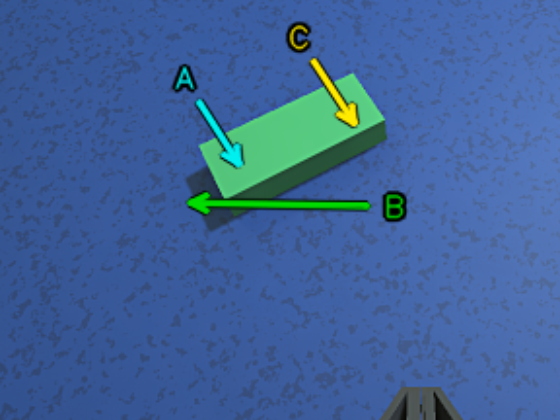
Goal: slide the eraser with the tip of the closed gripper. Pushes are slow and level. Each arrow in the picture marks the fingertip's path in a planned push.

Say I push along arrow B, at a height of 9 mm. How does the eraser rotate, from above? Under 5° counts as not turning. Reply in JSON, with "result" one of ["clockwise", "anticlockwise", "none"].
{"result": "clockwise"}
